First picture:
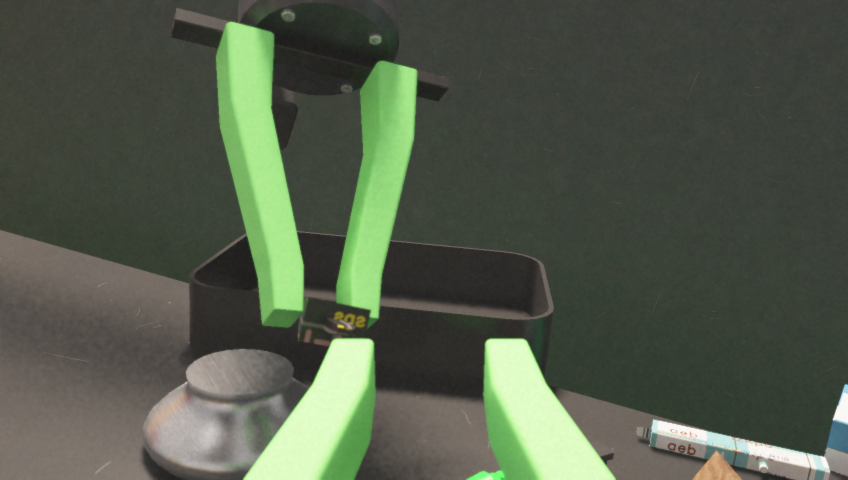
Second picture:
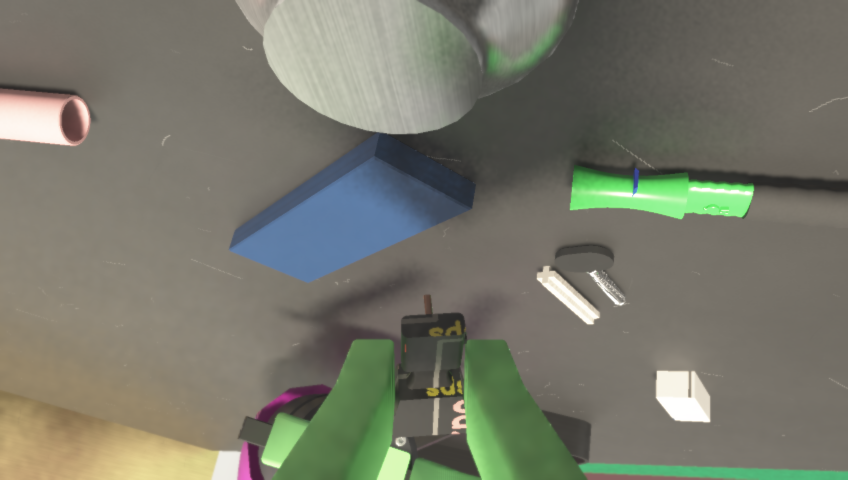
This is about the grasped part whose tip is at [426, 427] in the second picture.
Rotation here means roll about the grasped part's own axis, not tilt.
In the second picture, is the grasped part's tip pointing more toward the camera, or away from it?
away

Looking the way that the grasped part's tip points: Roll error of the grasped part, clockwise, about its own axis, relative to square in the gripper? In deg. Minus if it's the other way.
-5

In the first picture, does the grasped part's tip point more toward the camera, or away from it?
toward
